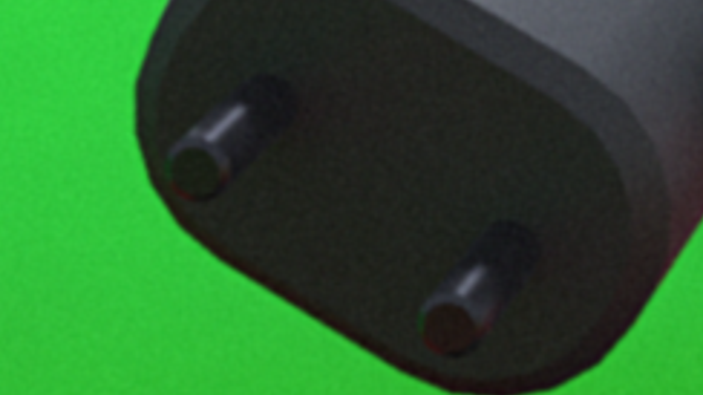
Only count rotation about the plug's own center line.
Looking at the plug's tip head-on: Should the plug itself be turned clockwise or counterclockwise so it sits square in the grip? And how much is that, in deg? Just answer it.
Counterclockwise, 31°
